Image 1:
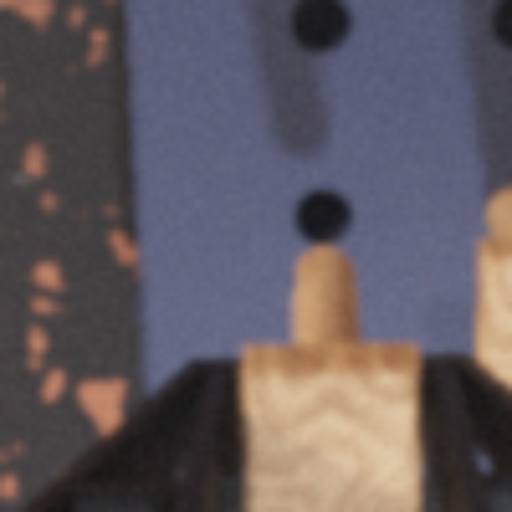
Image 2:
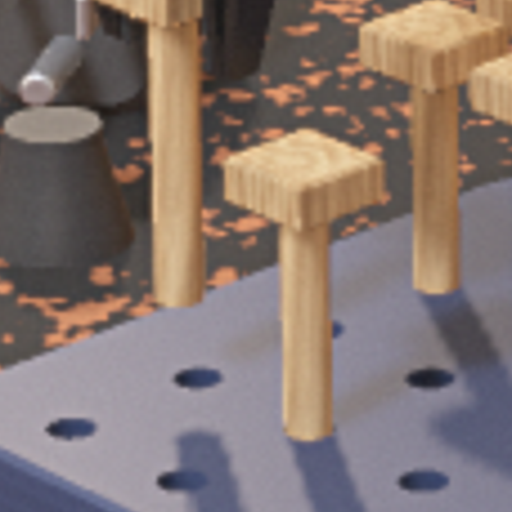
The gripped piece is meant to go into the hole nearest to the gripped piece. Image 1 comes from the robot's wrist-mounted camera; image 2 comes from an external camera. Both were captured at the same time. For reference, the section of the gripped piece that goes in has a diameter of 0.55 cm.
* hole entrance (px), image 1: [323, 217]
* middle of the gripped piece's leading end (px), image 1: [325, 275]
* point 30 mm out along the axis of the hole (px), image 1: [325, 315]
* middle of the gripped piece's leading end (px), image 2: [180, 297]
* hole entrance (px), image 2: [198, 378]
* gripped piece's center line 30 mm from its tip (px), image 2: [174, 57]
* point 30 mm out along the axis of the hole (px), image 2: [191, 141]
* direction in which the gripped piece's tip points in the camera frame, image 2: [-0.03, 0.91, 0.41]
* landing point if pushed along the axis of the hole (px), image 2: [182, 384]
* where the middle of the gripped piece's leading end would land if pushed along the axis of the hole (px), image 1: [324, 241]

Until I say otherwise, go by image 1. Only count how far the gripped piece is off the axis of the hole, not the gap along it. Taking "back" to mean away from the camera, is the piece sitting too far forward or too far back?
too far back

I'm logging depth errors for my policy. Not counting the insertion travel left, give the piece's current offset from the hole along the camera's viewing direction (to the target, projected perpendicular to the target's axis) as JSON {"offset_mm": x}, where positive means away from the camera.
{"offset_mm": 2.4}
